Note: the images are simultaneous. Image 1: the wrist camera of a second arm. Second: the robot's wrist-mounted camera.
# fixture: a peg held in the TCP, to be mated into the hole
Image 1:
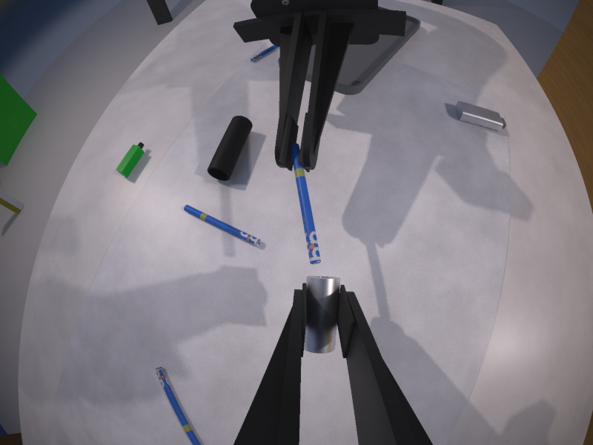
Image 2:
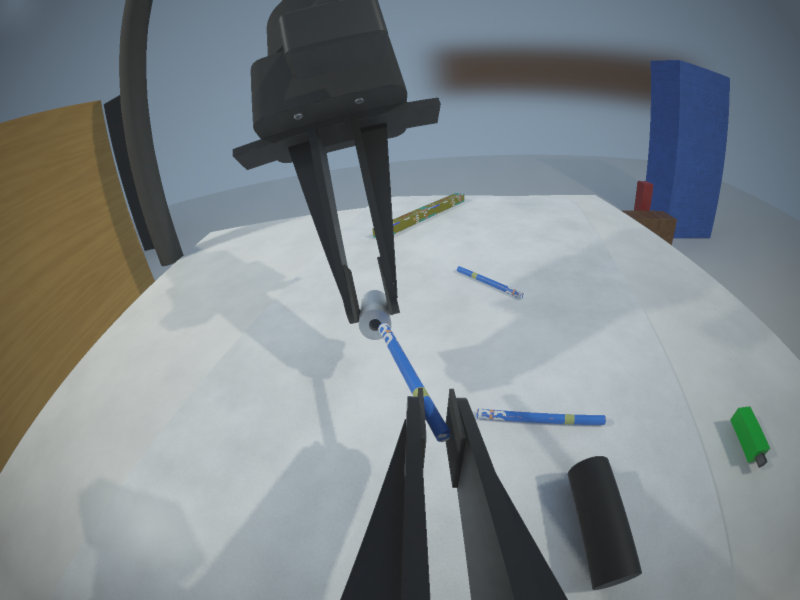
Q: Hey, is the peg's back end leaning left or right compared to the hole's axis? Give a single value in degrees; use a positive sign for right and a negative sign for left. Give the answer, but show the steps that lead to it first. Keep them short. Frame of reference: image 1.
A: Tip at (315, 263)
50 mm back along its center line: (299, 172)
If it were straight, that would be at (320, 161)
The difference has a component of 21.7 px left
At about 1.93 px/mm, that's 21.7 / 1.93 = 11.2 mm
Its back end leans asin(11.2 / 50) = 13° that way, so its tip points right
Answer: -13
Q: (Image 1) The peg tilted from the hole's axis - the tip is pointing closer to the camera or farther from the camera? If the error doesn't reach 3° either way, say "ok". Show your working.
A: If it were straight, the peg would be seen about 88° from end-on
It's seen about 102° from end-on
Its back end leans 102 - 88 = 14° farther from the camera, so its tip points closer to the camera
Answer: Closer
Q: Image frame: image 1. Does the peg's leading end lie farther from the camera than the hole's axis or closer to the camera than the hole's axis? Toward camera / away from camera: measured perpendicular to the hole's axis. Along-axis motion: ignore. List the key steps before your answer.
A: Image 1: tip at (315, 263), hole at (323, 277)
Image 2: tip at (383, 327), hole at (375, 325)
Let g be the gap along the axis, d the offset away from image 1's camera, and s the offset to the right in image 1
s ≈ -4.1 mm
In image 1 it looks 6.4 mm out along the axis: 1.0 g + 0.08 d = 6.4
In image 2 it looks 1.1 mm out along the axis: 0.36 g + 0.92 d + 0.13 s = 1.1
Solving: g = 6.5 mm, d = -0.8 mm
Answer: Closer
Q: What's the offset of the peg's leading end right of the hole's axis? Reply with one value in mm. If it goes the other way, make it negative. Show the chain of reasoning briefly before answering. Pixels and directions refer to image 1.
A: Tip at (315, 263), hole at (323, 277)
Gap along the axis ≈ 6.5 mm
Pushed straight in, it lands at (314, 277)
Its miss has a component of 8.7 px left
Scale that way ≈ 2.13 px/mm
Offset = 8.7 / 2.13 = 4.1 mm
Answer: -4.1
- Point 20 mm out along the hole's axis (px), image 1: (325, 235)
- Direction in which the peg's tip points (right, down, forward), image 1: [0.15, 0.92, -0.36]
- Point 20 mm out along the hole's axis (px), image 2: (375, 341)
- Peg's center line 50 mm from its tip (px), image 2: (423, 399)
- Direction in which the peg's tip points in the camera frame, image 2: [-0.32, -0.46, 0.83]
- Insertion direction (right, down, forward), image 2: [-0.07, -0.29, 0.95]
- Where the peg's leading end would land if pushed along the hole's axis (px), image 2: (383, 322)
